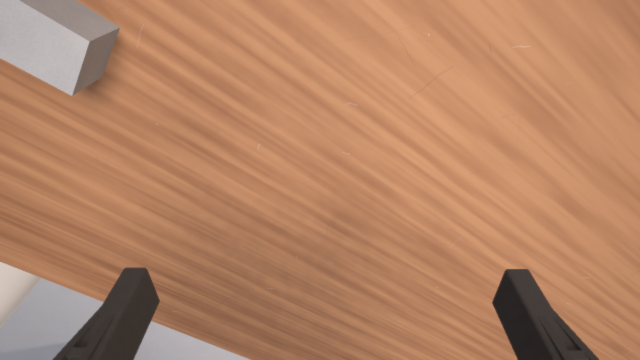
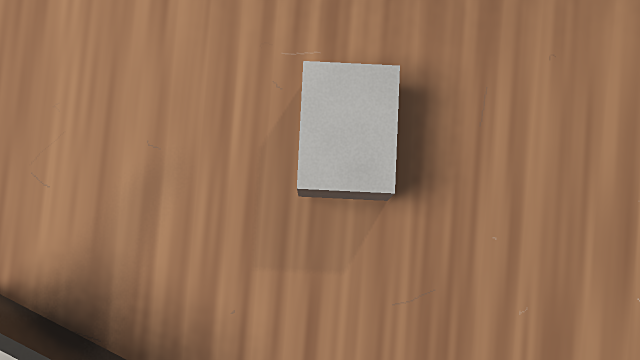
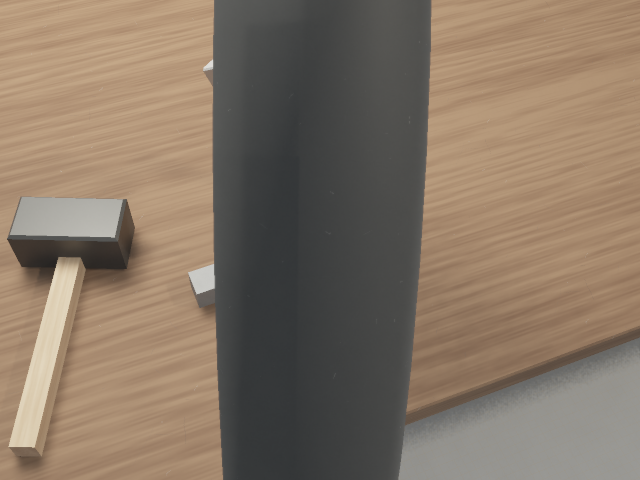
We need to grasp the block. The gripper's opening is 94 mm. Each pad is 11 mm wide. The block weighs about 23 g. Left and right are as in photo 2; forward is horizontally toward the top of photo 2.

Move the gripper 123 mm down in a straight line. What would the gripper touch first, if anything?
The table
